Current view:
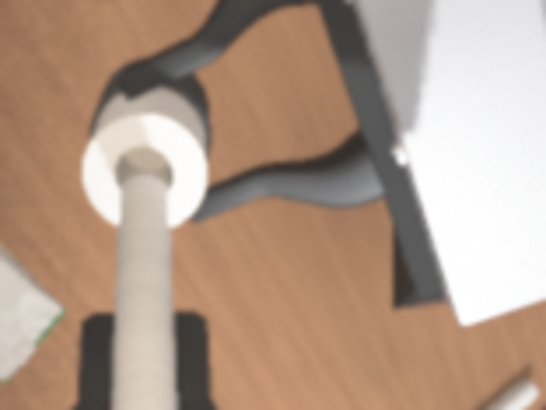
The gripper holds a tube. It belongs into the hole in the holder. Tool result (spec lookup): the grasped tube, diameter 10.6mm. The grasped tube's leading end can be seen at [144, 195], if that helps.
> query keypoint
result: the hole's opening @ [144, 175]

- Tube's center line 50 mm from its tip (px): [144, 383]
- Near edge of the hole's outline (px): [149, 146]
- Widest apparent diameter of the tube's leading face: 50 px
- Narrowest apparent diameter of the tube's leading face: 39 px
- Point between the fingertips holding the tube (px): [144, 317]
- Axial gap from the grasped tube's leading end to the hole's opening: 1.6 mm
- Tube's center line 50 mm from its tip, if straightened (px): [125, 320]
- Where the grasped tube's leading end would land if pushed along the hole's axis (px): [144, 192]

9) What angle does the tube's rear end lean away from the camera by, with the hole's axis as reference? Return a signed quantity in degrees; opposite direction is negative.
15

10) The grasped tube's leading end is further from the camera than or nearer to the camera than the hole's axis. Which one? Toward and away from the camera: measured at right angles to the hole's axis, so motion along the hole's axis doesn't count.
Further

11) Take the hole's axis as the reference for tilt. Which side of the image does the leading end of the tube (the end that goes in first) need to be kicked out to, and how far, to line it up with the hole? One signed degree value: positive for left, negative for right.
-6°

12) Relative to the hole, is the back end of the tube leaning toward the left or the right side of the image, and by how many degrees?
Toward the right side, 6 degrees
